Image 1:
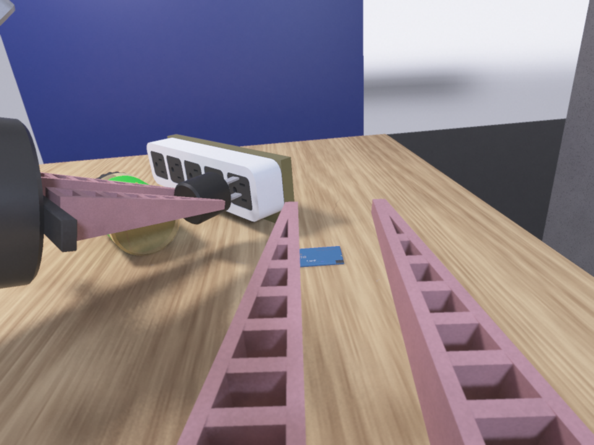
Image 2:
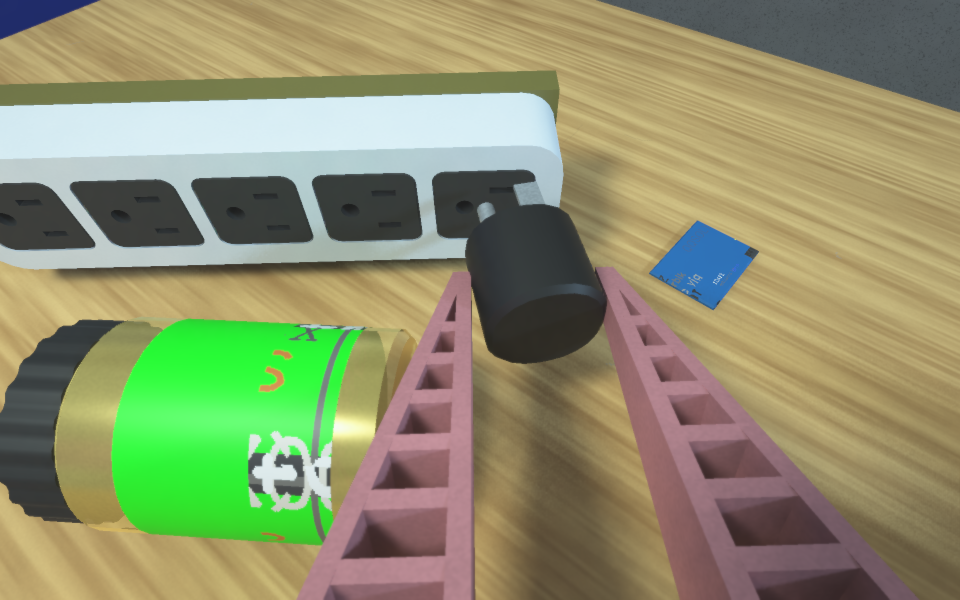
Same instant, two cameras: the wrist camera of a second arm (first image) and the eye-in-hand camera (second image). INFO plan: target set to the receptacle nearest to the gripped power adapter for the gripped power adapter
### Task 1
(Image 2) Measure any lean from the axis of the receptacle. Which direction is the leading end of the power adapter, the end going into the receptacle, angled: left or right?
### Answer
left
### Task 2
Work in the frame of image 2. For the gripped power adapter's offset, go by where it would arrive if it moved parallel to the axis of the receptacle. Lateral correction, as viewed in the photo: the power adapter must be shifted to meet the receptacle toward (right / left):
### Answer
Left
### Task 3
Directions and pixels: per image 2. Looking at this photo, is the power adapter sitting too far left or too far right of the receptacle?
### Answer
It's sitting too far right.
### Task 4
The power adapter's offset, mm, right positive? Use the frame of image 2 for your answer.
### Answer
6.3 mm
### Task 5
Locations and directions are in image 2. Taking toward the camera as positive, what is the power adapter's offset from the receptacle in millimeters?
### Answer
8.6 mm
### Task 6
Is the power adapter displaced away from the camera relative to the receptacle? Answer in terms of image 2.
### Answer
No
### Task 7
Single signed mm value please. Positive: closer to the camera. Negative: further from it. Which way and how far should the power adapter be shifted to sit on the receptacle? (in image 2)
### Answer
-8.6
